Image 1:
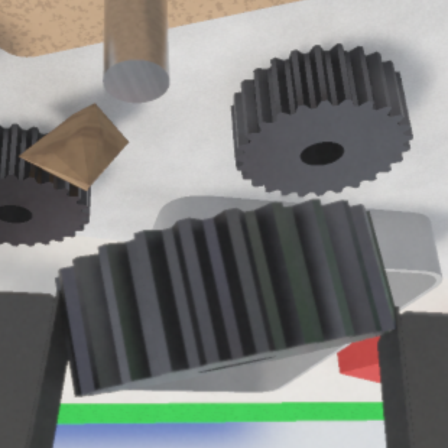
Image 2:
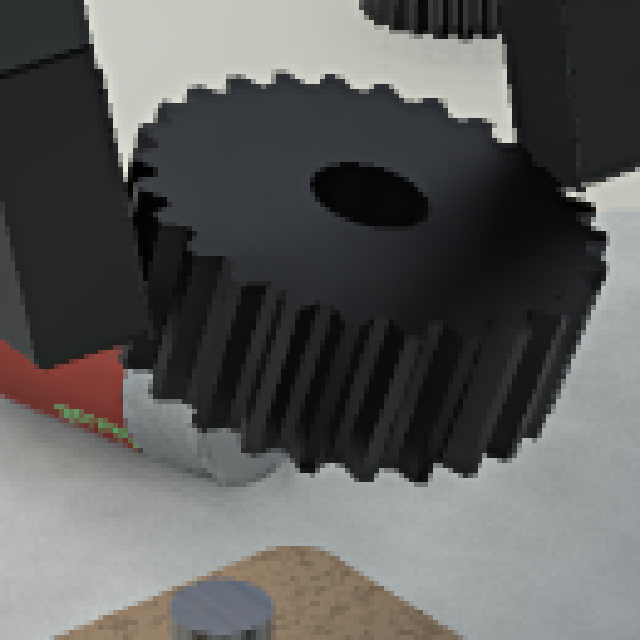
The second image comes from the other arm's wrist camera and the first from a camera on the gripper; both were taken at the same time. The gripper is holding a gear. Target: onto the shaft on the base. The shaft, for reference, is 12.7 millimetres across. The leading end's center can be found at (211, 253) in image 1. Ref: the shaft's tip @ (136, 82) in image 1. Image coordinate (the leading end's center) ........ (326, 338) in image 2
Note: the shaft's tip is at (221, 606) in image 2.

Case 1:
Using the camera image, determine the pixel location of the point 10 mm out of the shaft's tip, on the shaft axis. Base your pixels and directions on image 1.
(136, 126)
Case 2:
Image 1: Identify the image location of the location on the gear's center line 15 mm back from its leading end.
(230, 339)
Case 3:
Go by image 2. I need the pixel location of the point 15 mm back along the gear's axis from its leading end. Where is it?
(360, 228)
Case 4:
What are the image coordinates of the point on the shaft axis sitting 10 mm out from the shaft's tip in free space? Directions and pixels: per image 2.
(220, 536)
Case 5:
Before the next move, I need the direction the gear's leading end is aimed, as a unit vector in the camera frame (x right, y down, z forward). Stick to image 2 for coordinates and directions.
[-0.14, 0.75, 0.65]
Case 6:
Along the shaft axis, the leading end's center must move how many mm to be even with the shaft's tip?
35.0 mm
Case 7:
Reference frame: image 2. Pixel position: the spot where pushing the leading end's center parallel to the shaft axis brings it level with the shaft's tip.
(323, 592)
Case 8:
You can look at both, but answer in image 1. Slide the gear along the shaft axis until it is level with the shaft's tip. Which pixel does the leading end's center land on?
(202, 88)
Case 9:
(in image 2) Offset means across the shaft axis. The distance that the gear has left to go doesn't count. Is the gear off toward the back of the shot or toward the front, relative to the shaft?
Toward the back
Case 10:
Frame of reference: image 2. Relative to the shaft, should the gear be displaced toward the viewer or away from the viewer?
Toward the viewer
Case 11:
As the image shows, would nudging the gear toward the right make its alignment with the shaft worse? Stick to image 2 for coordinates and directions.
Yes
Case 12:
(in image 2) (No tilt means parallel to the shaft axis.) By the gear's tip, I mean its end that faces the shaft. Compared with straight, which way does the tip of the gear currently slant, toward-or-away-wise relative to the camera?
Away from the camera
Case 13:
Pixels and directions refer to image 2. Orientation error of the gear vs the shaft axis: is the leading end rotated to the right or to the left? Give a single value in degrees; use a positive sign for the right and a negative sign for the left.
-14
